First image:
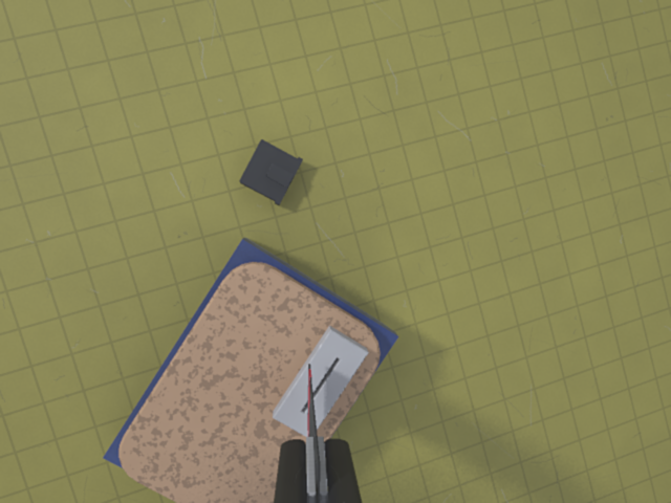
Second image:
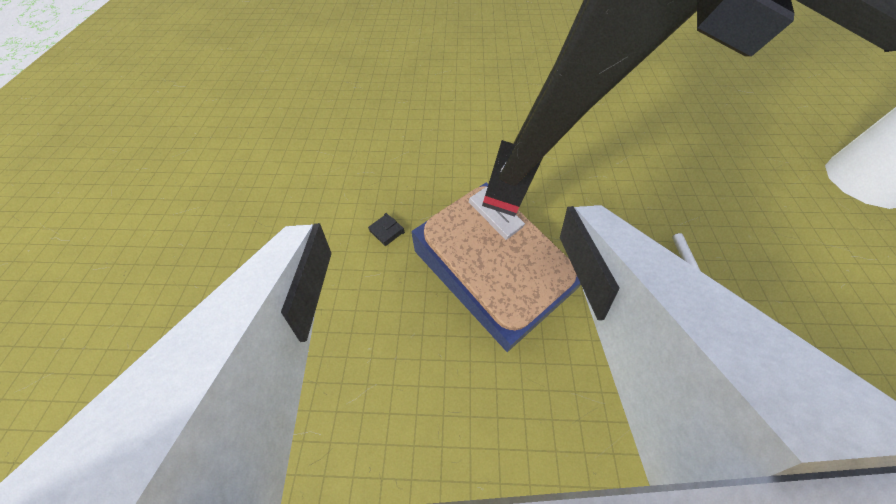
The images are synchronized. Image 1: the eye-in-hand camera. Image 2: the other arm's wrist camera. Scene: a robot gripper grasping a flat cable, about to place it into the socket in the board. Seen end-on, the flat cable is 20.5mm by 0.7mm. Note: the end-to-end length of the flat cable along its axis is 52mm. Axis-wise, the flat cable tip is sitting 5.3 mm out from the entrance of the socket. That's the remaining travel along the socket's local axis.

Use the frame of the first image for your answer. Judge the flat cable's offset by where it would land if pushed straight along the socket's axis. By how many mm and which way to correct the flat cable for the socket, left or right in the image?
4.0 mm right
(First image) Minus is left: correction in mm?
4.0 mm
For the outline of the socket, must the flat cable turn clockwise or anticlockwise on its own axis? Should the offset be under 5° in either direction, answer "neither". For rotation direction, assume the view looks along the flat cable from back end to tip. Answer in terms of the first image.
clockwise
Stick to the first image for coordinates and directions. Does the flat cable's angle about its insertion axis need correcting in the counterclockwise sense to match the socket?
No.
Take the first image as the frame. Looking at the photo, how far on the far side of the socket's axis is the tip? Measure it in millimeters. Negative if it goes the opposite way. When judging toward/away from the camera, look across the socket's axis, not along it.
0.4
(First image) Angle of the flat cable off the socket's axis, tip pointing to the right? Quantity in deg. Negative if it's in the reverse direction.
-0.4
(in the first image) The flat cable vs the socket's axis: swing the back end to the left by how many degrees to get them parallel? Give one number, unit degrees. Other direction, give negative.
0.4
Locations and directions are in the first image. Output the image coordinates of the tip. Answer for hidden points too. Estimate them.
[308, 395]
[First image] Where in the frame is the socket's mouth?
[320, 385]
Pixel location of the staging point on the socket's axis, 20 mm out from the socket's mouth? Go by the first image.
[324, 415]
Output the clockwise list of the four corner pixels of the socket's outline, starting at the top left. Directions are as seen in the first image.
[336, 357], [340, 359], [304, 413], [301, 411]
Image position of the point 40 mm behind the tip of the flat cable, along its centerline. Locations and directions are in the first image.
[315, 474]
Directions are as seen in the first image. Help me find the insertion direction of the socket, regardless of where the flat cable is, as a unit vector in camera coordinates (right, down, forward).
[-0.08, -0.12, 0.99]
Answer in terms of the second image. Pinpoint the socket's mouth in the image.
[496, 210]
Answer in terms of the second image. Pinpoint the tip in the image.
[498, 210]
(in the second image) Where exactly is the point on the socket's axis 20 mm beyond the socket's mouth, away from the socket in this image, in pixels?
[503, 190]
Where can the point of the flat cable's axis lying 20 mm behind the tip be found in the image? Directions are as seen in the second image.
[506, 190]
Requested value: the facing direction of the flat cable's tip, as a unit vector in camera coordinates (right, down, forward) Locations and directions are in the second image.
[-0.08, 0.45, 0.89]
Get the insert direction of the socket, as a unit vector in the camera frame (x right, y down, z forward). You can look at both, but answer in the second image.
[-0.06, 0.44, 0.89]
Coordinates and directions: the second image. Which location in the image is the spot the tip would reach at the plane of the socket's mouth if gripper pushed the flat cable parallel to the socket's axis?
[496, 215]
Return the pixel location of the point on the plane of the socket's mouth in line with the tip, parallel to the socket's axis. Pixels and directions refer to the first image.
[308, 388]
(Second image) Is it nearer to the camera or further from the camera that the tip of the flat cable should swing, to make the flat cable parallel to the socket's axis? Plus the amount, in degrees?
further, 0.5°
